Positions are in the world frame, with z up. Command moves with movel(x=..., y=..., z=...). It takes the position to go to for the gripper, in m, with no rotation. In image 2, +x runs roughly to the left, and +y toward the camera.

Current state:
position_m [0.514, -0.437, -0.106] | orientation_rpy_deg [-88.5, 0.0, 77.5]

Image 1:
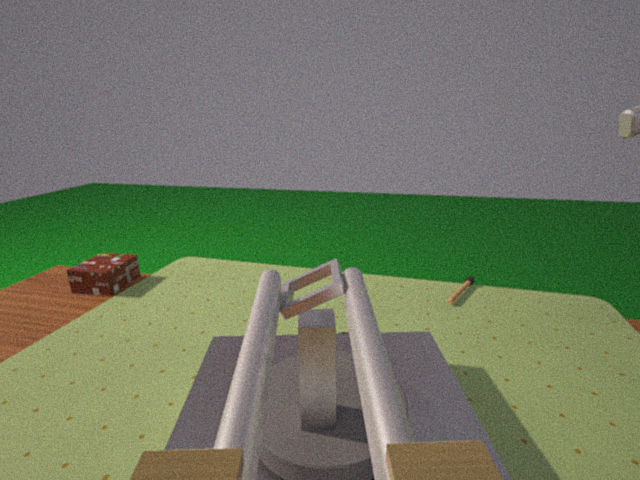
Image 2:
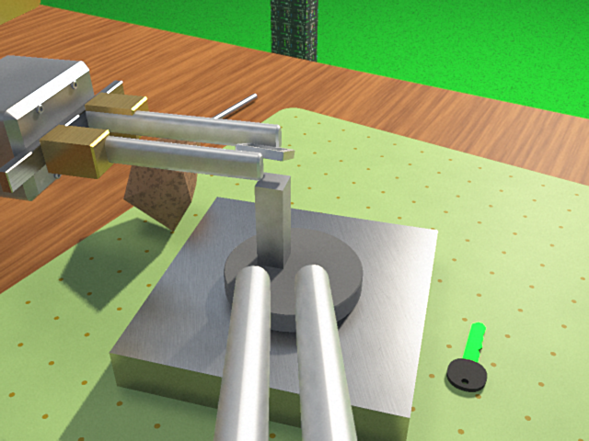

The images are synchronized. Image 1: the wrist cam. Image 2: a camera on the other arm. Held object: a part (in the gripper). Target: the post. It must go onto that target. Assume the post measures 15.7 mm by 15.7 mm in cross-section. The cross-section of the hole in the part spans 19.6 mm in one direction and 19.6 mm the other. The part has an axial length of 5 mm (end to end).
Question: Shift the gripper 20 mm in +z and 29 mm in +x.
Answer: movel(x=0.543, y=-0.437, z=-0.086)
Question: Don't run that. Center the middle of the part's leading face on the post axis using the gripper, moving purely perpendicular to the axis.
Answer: movel(x=0.510, y=-0.435, z=-0.106)
